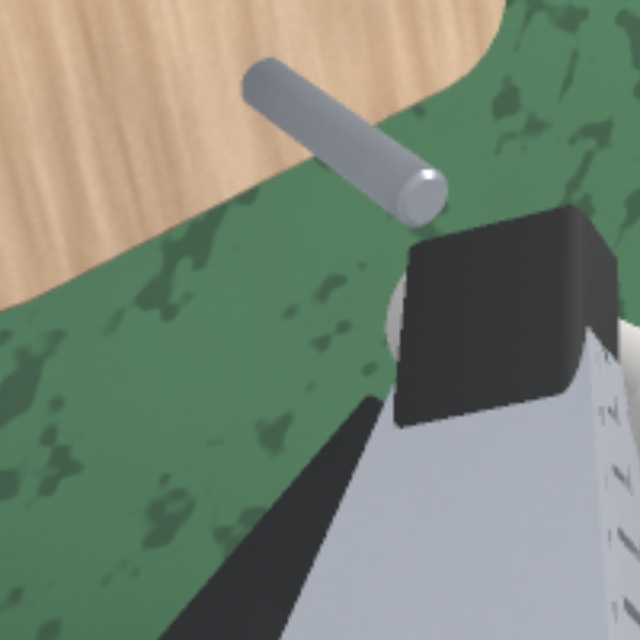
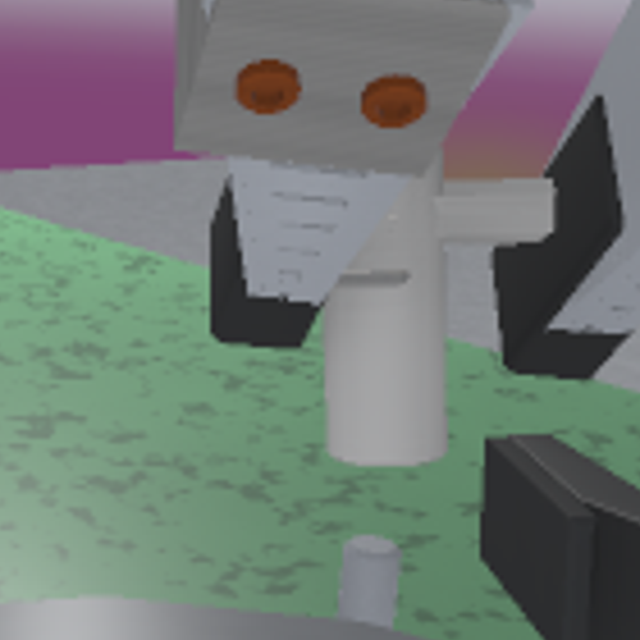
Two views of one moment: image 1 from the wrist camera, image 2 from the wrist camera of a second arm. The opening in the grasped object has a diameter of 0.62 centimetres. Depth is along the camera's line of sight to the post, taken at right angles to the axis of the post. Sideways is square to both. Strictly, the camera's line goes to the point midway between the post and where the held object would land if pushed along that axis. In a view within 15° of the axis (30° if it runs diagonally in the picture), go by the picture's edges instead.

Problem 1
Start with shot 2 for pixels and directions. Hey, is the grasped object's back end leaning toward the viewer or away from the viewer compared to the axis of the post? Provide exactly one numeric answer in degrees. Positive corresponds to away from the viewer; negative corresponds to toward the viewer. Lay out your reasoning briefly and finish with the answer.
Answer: If it were straight, the grasped object would be seen about 72° from end-on
It's seen about 76° from end-on
Its back end leans 76 - 72 = 4° away from the viewer, so its leading end points toward the viewer
So: 4
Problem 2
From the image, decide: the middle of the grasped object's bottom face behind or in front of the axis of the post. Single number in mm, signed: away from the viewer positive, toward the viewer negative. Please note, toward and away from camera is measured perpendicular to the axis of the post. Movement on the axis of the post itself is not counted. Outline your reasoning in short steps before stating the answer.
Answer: Shot 2: leading end at x=387, y=453, post at x=373, y=543
Shot 1: leading end at x=438, y=309, post at x=426, y=200
Let g be the gap along the axis, d the offset away from shot 2's camera, and s the offset to the right in shot 2
s ≈ 0.4 mm
In shot 2 it looks 8.6 mm out along the axis: 0.93 g + 0.37 d = 8.6
In shot 1 it looks 6.6 mm across the axis (down is positive): -0.9 d + 0.45 s = 6.6
Solving: g = 12.1 mm, d = -7.1 mm
So: -7.1
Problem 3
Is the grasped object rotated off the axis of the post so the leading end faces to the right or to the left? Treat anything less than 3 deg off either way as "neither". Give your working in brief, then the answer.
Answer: Leading end at x=387, y=453
20 mm back along its center line: x=381, y=242
If it were straight, that would be at x=409, y=245
The difference has a component of 29.0 px to the left
At about 11.17 px/mm, that's 29.0 / 11.17 = 2.6 mm
Its back end leans asin(2.6 / 20) = 7° that way, so its leading end points to the right
So: right
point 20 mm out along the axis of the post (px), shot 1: x=557, y=296
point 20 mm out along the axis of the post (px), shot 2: x=394, y=353
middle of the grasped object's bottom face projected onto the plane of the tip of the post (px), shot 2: x=374, y=571
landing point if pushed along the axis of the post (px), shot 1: x=364, y=249
